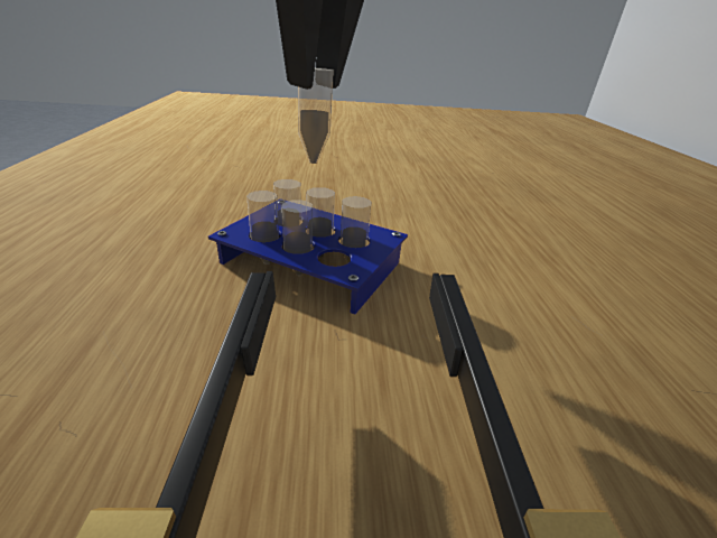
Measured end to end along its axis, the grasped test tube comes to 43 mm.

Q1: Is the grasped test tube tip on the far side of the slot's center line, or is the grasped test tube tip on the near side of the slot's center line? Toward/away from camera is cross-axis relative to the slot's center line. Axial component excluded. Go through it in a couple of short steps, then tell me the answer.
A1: Leading end at [313, 162], slot at [334, 257]
Gap along the axis ≈ 44.4 mm
Pushed straight in, it lands at [313, 239]
Its miss has a component of 17.4 px to the far side
Scale that way ≈ 0.89 px/mm
Offset = 17.4 / 0.89 = 19.6 mm
Answer: Far side
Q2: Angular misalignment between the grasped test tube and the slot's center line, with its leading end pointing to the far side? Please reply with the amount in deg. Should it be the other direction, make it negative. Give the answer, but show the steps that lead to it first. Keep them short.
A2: If it were straight, the grasped test tube would be seen about 73° from end-on
It's seen about 76° from end-on
Its back end leans 76 - 73 = 3° to the far side, so its leading end points to the near side
Answer: -3
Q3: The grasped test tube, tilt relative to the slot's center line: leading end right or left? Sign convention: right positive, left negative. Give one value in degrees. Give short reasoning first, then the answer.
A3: Leading end at [313, 162]
30 mm back along its center line: [314, 99]
If it were straight, that would be at [313, 99]
The difference has a component of 1.3 px right
At about 2.13 px/mm, that's 1.3 / 2.13 = 0.6 mm
Its back end leans asin(0.6 / 30) = 1° that way, so its leading end points left
Answer: -1
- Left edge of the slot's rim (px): [317, 256]
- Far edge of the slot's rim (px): [334, 248]
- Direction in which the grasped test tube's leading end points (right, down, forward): [-0.08, 0.87, 0.49]
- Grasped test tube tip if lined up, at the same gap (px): [337, 176]
